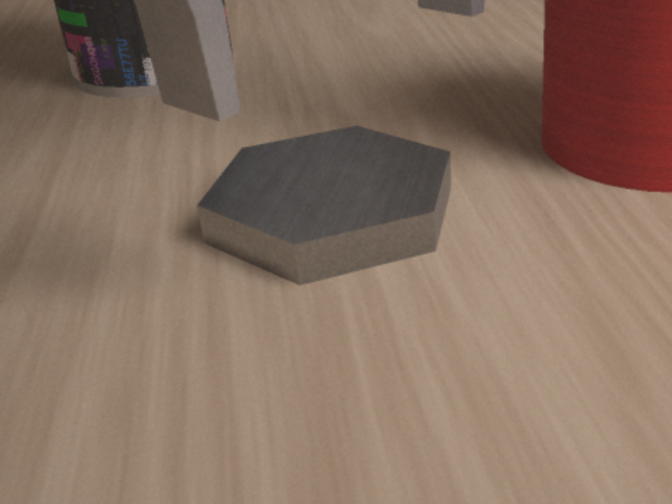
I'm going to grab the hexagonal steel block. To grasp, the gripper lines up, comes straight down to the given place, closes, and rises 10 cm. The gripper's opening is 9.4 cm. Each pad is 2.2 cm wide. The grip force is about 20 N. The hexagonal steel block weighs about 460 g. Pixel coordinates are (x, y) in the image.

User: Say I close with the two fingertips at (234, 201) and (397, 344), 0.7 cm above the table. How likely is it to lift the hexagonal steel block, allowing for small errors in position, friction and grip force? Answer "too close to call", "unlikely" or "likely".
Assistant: unlikely
